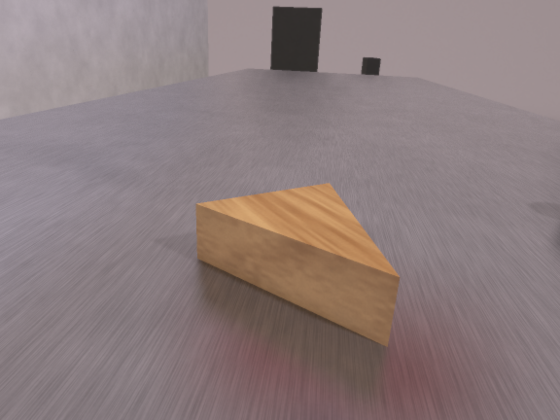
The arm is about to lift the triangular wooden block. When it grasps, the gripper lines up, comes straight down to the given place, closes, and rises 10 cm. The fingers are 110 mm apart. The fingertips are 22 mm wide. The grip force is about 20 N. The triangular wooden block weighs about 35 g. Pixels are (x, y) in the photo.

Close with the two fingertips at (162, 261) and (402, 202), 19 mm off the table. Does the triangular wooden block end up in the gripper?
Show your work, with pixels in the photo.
Way in: clear.
The fingers overlap it by 5 mm from their tips.
Width at the pads: 51 mm
Once gripped, the pads press on it about 25° from head-on.
Weight: about 35 g
Center of mass: (298, 241), 2 mm horizontally from the middle of where it's gripped
The pads can hold that.
Answer: Yes.
